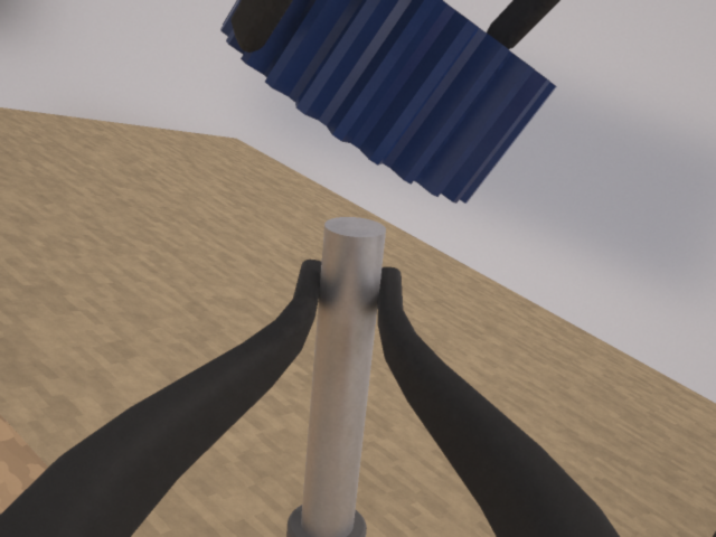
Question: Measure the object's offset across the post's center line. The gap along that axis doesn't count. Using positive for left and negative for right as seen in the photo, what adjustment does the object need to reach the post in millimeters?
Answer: -3 mm

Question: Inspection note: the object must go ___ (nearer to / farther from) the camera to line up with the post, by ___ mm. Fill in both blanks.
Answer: Farther from, 4 mm

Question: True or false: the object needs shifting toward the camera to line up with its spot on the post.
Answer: False

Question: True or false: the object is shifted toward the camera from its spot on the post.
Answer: True

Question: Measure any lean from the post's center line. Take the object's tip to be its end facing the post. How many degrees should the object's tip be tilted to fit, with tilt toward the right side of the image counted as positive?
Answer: 29°

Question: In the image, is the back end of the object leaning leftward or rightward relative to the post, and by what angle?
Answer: Rightward, 29°

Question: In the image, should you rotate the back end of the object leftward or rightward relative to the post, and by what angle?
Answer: Leftward, 29°
